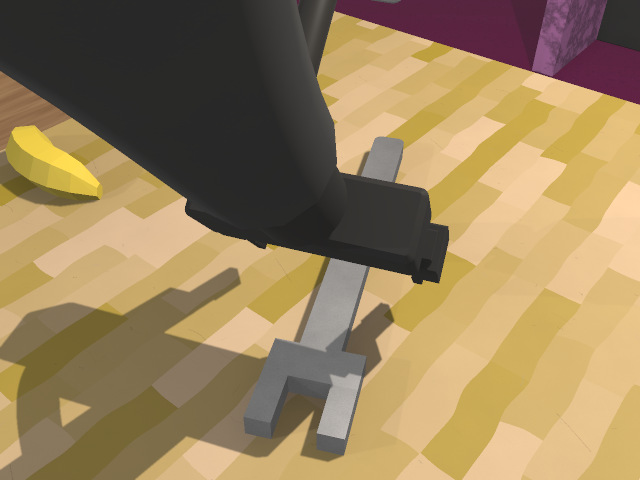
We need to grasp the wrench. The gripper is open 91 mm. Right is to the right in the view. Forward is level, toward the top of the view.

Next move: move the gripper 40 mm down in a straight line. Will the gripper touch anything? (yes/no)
yes
